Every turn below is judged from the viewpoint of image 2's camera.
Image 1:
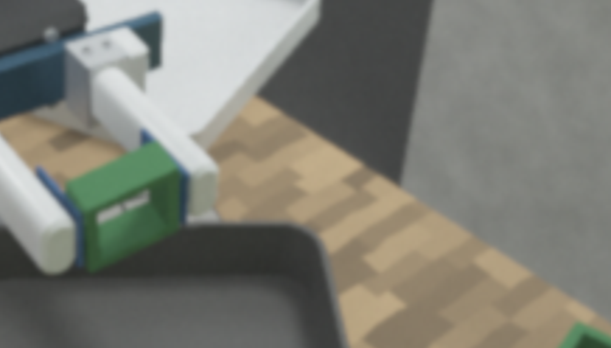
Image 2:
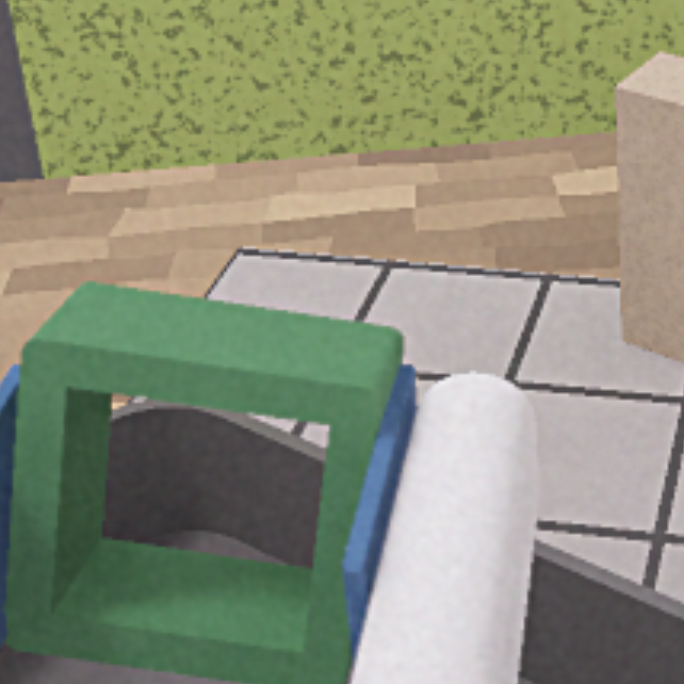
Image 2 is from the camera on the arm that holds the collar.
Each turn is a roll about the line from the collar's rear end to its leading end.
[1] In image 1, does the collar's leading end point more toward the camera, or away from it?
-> toward
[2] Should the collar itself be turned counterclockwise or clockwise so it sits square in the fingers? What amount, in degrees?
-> 8.8° counterclockwise
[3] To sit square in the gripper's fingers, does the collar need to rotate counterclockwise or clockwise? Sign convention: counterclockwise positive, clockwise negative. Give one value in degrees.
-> 8.8
